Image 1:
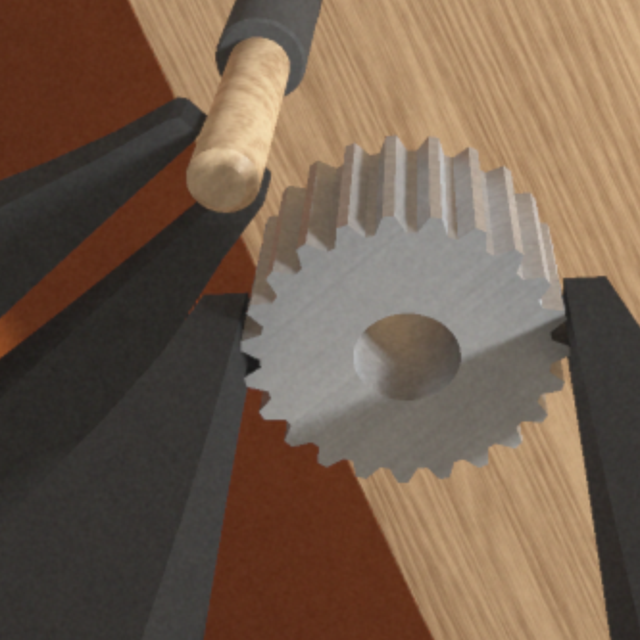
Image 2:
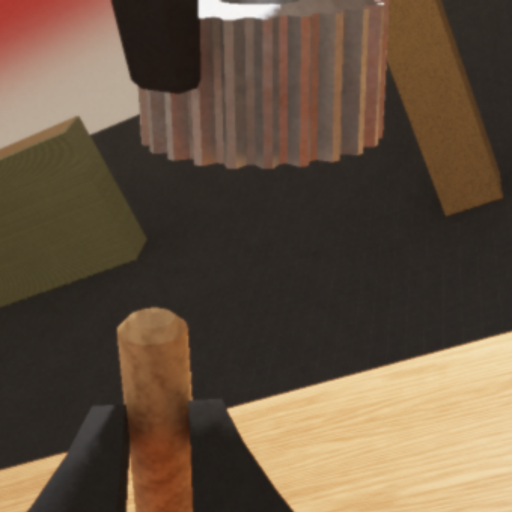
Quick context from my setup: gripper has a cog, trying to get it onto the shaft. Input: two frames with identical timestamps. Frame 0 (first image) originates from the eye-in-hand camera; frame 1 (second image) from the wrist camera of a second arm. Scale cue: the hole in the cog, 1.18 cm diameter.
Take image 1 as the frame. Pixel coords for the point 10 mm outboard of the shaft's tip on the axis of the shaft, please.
(210, 222)

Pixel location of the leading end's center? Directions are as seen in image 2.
(261, 134)

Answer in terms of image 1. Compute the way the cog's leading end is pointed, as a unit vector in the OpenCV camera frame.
[-0.07, -0.49, 0.87]

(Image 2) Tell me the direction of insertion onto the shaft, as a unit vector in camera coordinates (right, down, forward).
[0.04, 0.88, 0.46]

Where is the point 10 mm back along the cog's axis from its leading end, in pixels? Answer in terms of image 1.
(407, 311)

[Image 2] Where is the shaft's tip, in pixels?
(151, 318)

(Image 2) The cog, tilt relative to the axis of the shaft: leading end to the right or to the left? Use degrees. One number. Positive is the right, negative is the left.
-1

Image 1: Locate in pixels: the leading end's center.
(407, 266)

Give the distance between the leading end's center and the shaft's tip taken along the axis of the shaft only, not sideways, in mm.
20.6 mm

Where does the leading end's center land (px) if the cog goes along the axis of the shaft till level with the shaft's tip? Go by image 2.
(263, 261)

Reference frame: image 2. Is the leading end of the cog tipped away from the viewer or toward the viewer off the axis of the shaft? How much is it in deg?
0 degrees

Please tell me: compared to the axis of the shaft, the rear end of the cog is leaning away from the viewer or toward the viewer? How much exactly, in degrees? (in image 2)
0 degrees

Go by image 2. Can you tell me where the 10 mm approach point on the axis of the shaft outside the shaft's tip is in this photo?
(146, 252)

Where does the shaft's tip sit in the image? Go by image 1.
(221, 186)

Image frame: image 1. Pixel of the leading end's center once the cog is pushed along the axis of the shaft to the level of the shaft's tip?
(409, 188)

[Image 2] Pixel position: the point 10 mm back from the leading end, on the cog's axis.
(260, 65)

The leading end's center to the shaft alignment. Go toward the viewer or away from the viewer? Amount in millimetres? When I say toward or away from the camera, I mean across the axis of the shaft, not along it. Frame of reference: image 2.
toward, 19.0 mm

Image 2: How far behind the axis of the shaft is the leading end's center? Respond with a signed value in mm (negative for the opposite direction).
19.0

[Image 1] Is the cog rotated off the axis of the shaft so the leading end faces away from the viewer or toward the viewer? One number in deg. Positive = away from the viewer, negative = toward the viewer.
0
